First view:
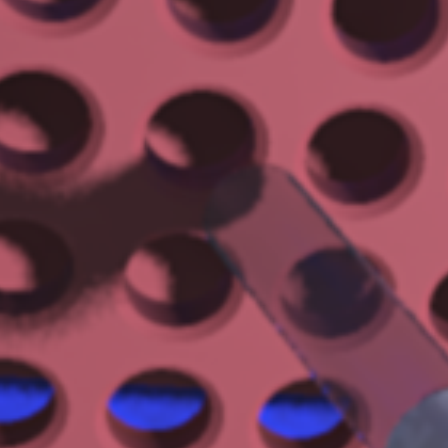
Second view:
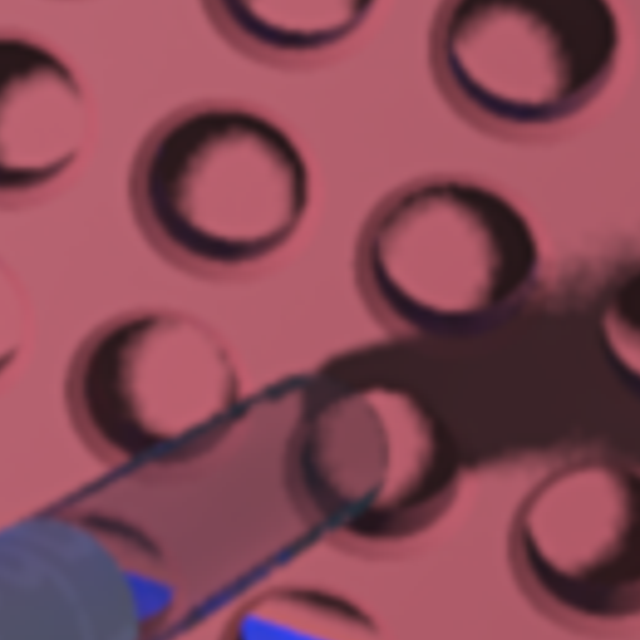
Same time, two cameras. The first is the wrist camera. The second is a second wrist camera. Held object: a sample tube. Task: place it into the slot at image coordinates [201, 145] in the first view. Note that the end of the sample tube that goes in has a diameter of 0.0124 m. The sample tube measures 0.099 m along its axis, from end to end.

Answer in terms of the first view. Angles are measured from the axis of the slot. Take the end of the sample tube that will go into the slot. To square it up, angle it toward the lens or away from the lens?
Away from the lens

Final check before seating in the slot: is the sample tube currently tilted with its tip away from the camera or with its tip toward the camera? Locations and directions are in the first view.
It is tilted with its tip 7° toward the camera.

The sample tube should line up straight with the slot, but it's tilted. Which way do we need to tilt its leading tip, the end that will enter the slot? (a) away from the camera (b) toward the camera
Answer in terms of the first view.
a

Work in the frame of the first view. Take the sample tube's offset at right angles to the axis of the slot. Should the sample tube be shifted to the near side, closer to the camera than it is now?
Yes

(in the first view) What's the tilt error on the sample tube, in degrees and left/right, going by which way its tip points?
16° left

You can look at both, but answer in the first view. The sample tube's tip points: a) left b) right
a

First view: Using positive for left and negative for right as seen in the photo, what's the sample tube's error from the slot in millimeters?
-4.2 mm
